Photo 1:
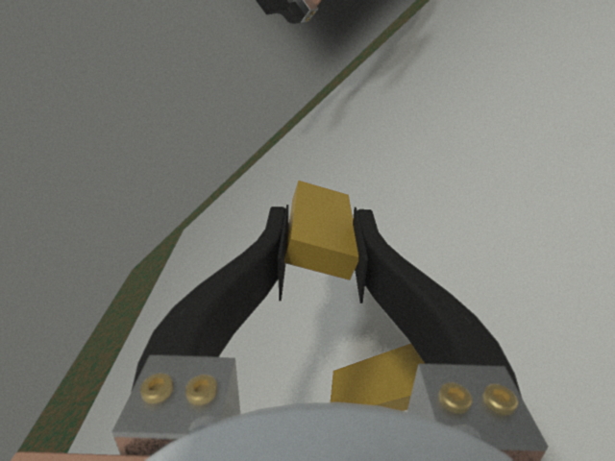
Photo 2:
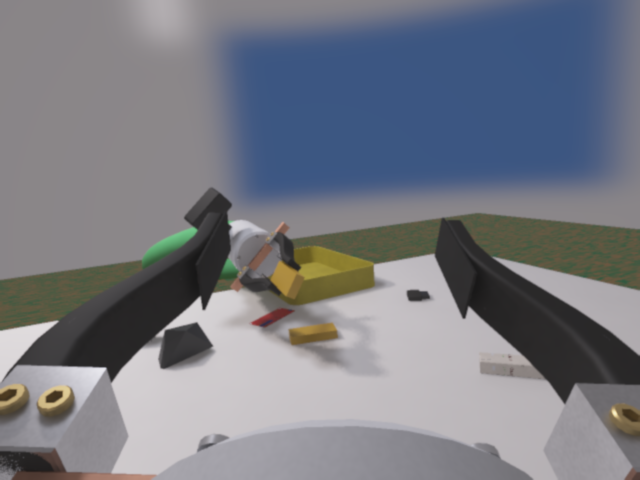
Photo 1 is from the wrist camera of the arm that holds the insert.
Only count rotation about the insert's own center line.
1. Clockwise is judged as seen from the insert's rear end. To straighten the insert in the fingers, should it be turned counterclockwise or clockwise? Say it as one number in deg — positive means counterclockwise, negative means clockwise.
15.3
